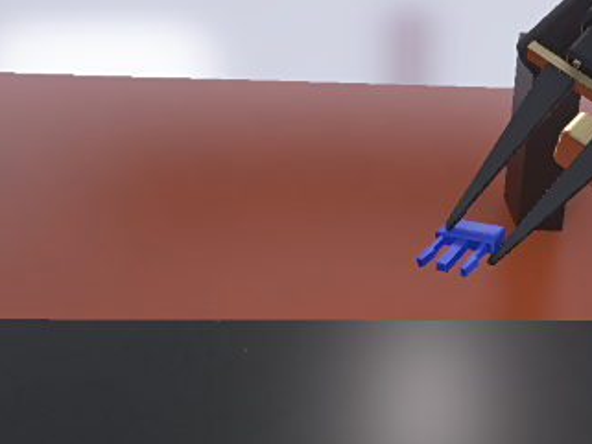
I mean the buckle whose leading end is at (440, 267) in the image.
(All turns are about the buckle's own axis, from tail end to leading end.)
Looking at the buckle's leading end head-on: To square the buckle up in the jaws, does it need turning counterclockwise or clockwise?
clockwise
